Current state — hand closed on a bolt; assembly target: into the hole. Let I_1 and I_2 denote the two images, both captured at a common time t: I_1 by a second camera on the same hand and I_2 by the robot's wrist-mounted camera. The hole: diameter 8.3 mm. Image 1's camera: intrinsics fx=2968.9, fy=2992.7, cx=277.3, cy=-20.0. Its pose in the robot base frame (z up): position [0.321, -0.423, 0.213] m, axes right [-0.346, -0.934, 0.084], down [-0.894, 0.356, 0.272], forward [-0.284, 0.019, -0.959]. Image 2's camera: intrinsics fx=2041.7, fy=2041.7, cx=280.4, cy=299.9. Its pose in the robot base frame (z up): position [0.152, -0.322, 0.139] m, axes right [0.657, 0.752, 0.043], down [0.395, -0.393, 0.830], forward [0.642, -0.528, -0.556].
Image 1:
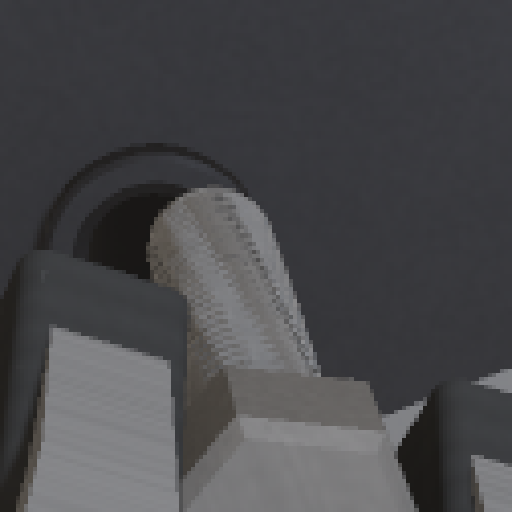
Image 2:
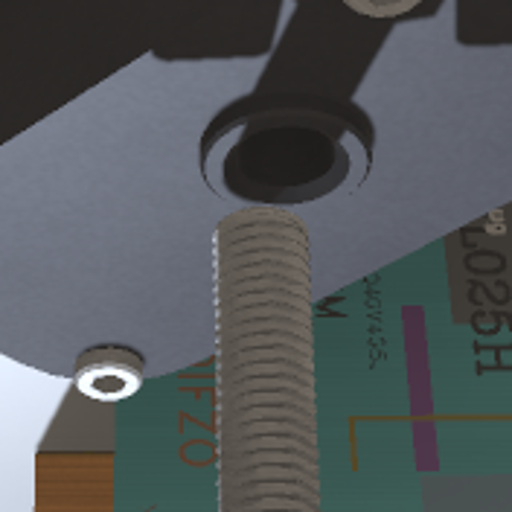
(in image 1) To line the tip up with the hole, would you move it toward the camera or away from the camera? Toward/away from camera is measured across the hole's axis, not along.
Away
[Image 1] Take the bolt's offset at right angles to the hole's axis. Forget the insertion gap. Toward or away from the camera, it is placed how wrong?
Too much toward the camera
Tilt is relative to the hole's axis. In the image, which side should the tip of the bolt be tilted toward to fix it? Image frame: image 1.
Right
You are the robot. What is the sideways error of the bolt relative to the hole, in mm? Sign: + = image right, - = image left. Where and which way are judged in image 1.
+3.6 mm
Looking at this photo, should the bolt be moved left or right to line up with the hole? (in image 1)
It should be moved left.
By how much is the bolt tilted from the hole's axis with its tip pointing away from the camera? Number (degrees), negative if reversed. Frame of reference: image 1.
1
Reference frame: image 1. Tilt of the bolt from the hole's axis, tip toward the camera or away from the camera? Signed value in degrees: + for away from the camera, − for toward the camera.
1
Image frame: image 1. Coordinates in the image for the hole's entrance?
[154, 261]
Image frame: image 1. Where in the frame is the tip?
[210, 245]
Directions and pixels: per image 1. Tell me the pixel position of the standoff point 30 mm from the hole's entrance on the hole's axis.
[179, 466]
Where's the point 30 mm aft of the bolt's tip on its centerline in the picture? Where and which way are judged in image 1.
[261, 437]
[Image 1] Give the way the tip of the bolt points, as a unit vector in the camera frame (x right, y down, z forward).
[-0.11, -0.24, 0.96]
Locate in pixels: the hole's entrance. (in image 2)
[286, 166]
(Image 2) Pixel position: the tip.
[261, 231]
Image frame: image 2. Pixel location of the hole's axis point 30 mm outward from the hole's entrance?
[304, 490]
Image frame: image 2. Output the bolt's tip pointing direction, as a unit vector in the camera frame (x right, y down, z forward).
[-0.03, -0.85, 0.53]
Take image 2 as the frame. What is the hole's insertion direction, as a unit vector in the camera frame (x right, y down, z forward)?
[-0.04, -0.83, 0.56]
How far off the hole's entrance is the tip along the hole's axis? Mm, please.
3.9 mm
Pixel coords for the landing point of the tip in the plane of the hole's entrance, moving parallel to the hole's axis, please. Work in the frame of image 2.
[259, 193]
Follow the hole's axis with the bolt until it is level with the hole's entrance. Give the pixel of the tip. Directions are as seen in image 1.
[206, 223]
